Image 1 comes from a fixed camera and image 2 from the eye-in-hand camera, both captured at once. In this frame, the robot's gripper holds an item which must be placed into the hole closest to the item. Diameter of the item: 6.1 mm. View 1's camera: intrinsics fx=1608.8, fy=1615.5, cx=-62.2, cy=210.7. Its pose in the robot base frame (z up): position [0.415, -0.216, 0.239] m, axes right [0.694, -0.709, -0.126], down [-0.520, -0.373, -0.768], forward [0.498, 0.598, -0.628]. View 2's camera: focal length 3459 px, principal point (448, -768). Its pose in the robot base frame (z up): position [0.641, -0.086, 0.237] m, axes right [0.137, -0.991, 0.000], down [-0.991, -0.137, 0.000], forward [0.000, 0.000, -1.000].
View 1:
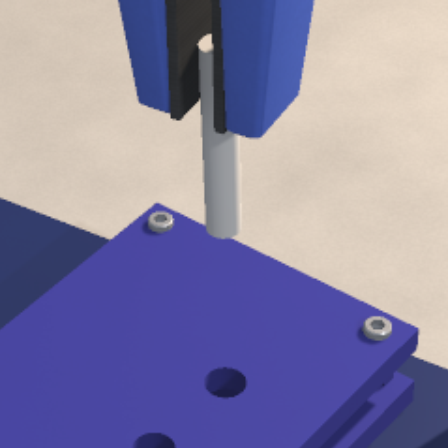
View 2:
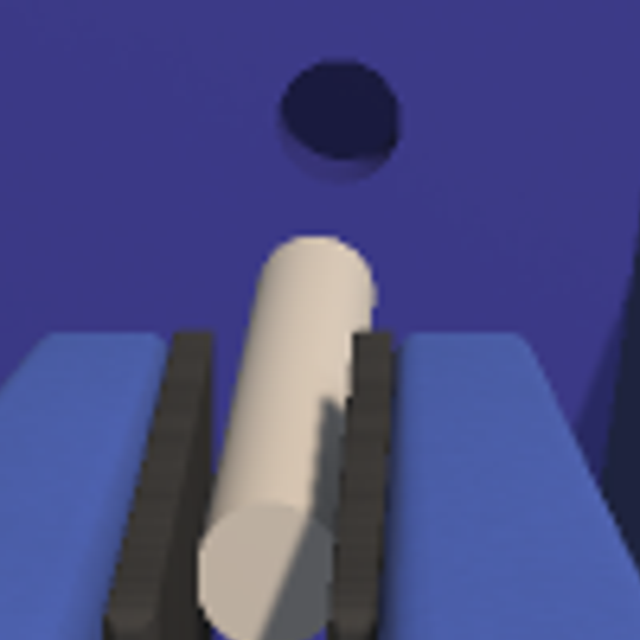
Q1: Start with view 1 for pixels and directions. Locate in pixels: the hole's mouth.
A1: (225, 382)
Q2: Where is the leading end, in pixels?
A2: (223, 227)
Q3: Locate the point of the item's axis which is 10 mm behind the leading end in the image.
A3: (222, 181)
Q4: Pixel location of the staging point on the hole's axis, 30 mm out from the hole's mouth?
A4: (223, 261)
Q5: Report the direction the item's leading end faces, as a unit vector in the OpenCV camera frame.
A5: [0.14, 0.77, 0.62]
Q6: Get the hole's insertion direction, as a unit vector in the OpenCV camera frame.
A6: [0.13, 0.77, 0.63]
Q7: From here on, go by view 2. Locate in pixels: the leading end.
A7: (315, 294)
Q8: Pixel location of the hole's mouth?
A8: (339, 122)
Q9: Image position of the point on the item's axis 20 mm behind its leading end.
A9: (293, 428)
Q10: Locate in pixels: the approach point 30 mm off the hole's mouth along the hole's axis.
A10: (321, 265)
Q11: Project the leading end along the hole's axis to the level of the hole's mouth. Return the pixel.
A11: (337, 112)
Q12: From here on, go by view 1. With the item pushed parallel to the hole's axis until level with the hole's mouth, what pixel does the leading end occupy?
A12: (226, 380)
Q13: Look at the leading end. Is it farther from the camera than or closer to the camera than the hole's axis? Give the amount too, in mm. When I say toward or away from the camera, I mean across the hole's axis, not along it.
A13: 1 mm farther
